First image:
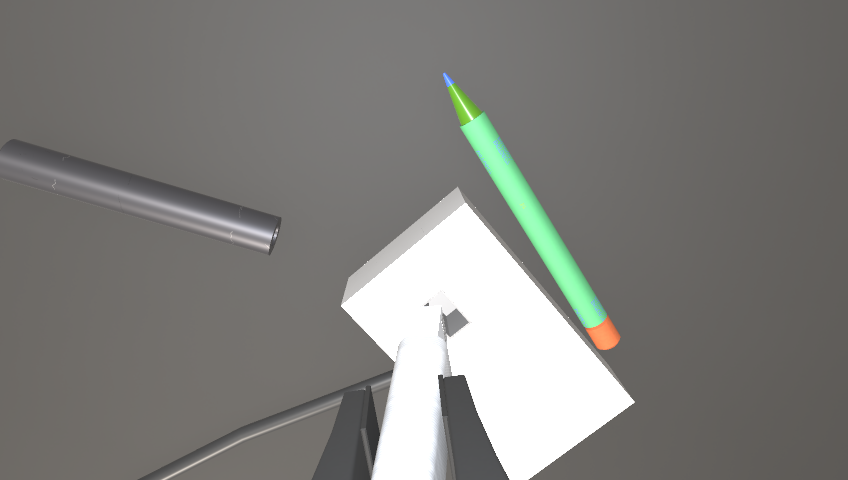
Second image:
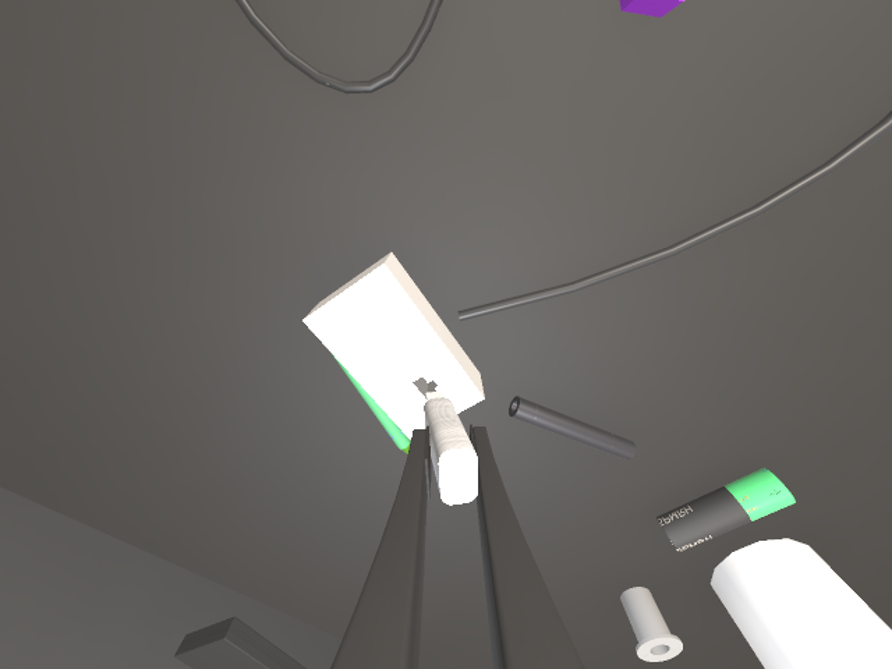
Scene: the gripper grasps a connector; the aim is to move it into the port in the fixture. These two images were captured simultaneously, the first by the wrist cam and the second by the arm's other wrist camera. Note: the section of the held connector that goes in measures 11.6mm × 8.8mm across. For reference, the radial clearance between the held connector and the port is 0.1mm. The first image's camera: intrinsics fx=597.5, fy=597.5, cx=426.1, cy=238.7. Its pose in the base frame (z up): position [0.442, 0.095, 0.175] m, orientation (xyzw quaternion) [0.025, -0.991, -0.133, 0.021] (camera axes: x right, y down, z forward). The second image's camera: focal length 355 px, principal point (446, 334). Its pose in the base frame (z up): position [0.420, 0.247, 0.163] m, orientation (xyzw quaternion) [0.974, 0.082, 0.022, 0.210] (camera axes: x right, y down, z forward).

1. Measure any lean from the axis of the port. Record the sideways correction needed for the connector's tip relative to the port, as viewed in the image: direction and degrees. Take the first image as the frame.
Left, 9°

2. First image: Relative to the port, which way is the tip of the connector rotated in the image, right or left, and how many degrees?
Right, 9 degrees

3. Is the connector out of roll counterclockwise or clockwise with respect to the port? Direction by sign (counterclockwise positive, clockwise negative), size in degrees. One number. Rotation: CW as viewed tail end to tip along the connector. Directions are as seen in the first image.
-32

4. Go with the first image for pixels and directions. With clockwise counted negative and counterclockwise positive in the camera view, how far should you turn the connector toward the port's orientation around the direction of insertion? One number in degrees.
+32°

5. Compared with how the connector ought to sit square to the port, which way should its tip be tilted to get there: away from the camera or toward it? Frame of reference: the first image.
Away from the camera

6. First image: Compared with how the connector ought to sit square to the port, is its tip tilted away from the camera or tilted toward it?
Toward it

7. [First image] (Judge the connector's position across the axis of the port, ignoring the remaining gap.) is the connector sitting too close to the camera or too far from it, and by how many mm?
too close to the camera, 2 mm

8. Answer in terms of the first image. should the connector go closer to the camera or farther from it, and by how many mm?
farther from the camera, 2 mm

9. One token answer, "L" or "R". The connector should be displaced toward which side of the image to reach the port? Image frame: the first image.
R
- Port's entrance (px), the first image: (445, 314)
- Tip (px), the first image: (431, 323)
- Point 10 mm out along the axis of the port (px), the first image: (448, 329)
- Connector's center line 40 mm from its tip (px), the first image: (414, 448)
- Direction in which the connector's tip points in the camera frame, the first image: [0.09, -0.49, 0.86]
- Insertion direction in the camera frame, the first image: [-0.04, -0.26, 0.96]
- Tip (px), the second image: (433, 404)
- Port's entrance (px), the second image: (425, 387)
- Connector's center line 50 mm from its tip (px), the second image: (455, 465)
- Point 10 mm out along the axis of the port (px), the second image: (424, 400)
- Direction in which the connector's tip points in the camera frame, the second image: [-0.16, -0.18, 0.97]
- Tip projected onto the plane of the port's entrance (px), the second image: (434, 391)
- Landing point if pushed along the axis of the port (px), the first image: (430, 309)

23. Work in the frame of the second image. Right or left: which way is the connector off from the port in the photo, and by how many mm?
Right, 4 mm

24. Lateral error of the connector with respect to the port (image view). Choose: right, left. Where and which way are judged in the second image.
Right
